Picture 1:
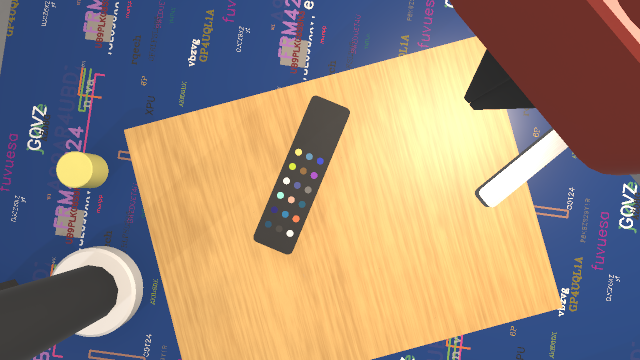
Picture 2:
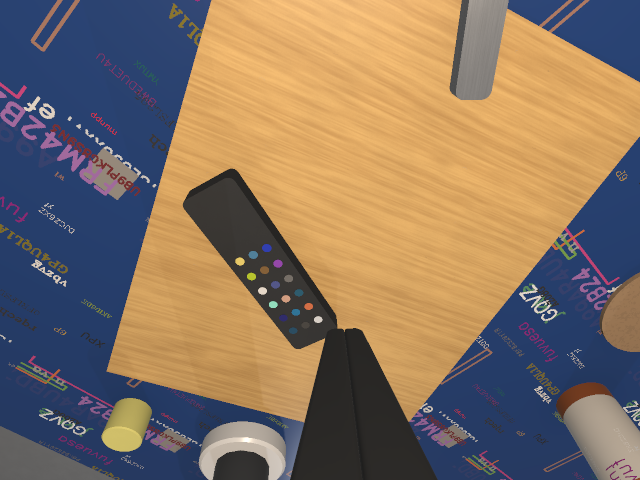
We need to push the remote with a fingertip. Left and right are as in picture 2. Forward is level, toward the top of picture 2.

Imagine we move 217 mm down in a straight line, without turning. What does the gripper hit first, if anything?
The table
